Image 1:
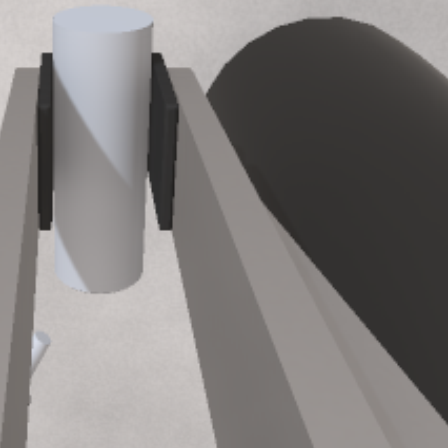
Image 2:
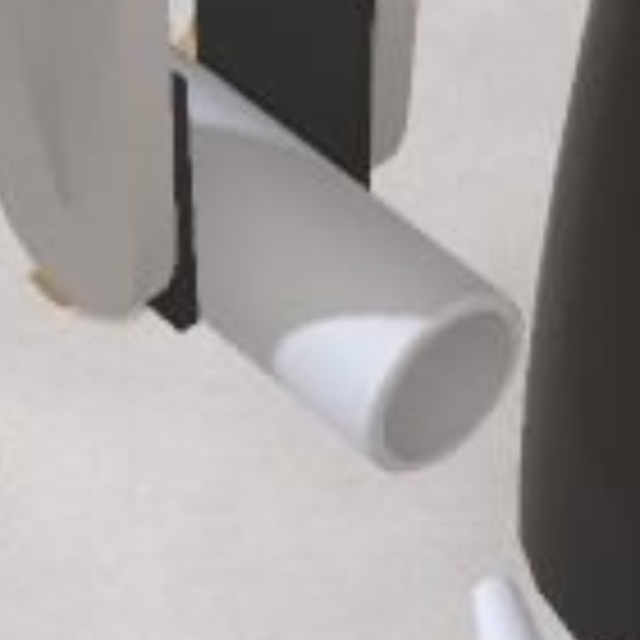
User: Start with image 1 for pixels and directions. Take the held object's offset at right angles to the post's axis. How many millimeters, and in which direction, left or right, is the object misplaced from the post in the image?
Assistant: 1 mm, right
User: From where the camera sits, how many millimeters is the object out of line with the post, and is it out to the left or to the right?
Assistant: 1 mm, to the right
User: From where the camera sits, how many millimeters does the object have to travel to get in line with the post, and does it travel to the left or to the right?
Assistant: 1 mm, to the left
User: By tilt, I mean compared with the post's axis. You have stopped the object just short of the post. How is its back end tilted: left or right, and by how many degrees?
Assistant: Left, 28.3°
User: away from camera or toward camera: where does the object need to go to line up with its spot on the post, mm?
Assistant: away from camera, 1 mm
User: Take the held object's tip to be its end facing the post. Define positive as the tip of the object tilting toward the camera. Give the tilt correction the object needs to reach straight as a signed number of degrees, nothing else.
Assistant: 12.1
